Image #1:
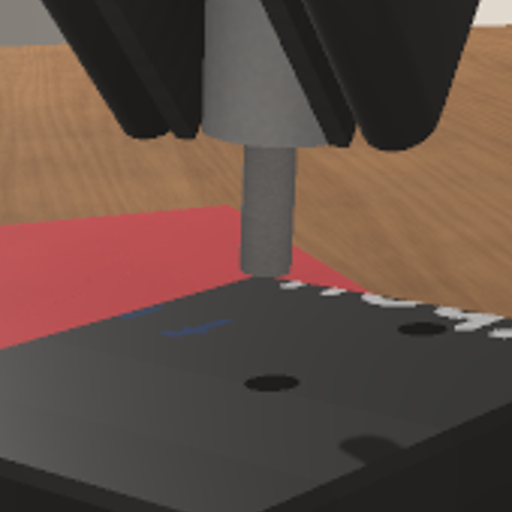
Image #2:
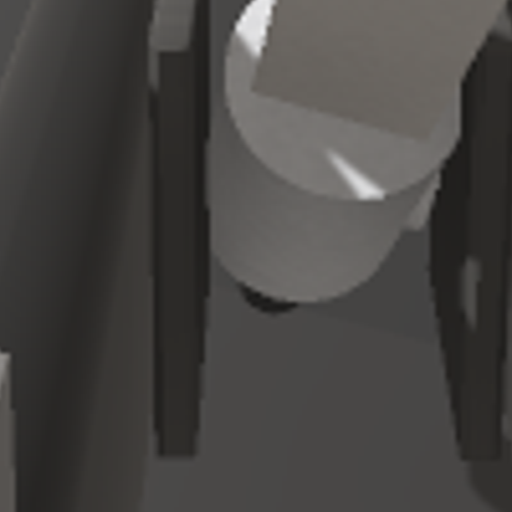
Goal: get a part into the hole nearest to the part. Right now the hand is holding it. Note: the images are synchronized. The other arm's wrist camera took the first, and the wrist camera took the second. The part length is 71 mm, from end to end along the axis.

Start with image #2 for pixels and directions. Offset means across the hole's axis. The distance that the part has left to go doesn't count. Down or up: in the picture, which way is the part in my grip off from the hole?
down

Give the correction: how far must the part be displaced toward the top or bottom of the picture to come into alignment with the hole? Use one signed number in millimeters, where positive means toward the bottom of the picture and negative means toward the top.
-1.2 mm

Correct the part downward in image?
No

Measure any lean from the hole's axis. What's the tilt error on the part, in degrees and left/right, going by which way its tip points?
5° left

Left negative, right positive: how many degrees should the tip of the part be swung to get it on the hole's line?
5°
